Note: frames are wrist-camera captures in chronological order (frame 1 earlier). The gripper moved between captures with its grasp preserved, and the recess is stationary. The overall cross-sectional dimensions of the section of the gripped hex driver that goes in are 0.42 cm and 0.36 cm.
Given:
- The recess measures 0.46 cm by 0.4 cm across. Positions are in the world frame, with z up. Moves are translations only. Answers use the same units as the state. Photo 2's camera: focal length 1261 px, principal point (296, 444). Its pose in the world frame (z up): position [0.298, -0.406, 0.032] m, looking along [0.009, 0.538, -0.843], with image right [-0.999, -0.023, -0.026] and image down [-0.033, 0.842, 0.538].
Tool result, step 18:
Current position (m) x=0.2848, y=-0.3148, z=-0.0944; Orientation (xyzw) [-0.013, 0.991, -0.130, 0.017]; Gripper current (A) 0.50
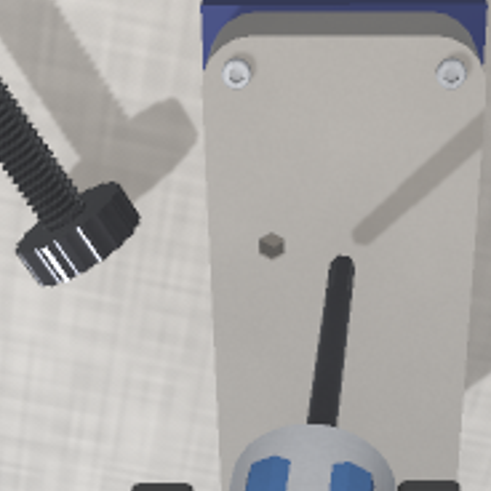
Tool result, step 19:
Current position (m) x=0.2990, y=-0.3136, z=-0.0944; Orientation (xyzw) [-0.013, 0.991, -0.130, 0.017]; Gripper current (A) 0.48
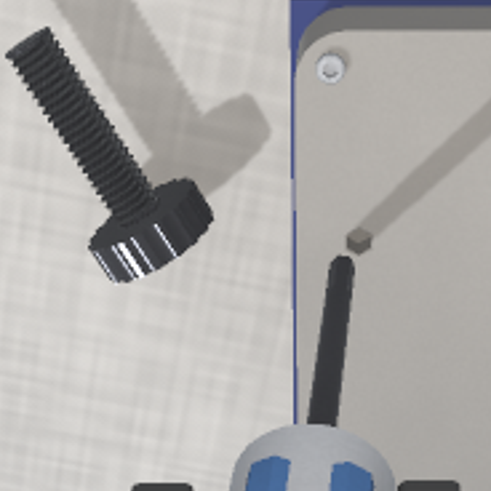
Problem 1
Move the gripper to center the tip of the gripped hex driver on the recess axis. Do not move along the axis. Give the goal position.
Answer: x=0.2964, y=-0.3158, z=-0.0944

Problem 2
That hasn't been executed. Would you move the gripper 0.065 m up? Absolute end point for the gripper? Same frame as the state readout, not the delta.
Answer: x=0.2990, y=-0.3136, z=-0.0294
